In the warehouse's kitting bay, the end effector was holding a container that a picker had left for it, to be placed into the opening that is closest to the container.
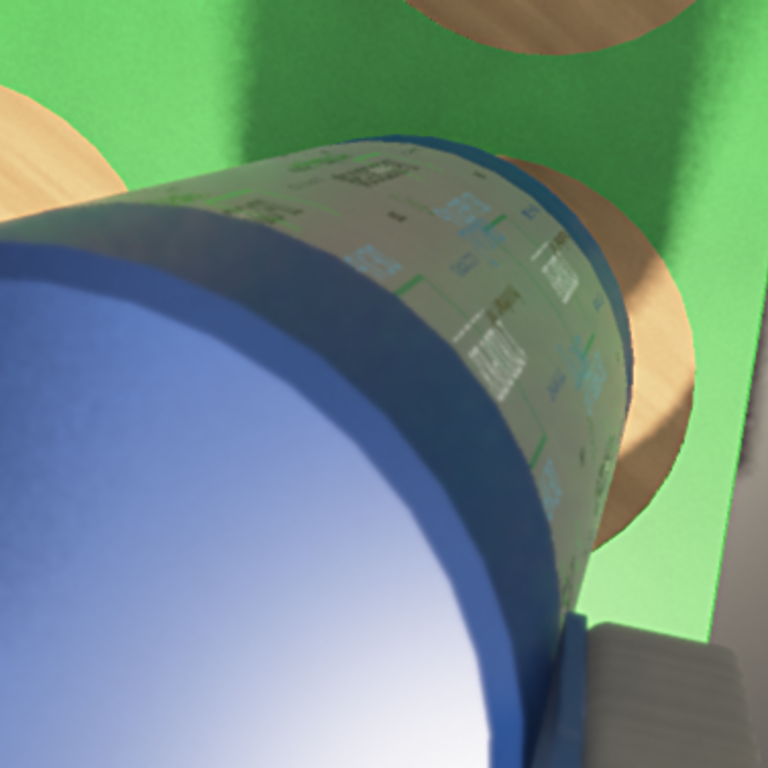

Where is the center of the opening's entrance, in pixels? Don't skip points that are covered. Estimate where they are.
(479, 375)

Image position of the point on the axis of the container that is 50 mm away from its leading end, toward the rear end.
(335, 438)

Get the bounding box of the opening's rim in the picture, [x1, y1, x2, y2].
[263, 154, 694, 580]

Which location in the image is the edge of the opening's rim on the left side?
(263, 375)

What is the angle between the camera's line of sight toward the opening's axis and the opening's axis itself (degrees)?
12°

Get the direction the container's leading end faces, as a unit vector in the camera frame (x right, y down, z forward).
[0.02, -0.28, 0.96]

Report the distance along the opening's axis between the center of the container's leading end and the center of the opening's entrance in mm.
Unclear from nearly end-on: roughly 1 to 29 mm. A side view would settle it.

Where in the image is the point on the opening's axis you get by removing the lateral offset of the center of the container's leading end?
(464, 402)

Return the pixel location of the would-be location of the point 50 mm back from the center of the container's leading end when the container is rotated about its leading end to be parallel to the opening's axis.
(352, 439)

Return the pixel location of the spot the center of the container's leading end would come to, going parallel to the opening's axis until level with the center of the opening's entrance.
(434, 336)

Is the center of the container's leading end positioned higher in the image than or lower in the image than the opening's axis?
higher

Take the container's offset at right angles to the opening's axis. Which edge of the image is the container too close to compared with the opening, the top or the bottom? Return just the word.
top

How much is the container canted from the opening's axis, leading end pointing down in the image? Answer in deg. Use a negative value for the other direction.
0

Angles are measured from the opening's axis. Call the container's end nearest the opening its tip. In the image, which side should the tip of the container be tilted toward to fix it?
Left

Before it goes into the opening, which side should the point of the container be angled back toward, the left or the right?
It should be angled back toward the left.
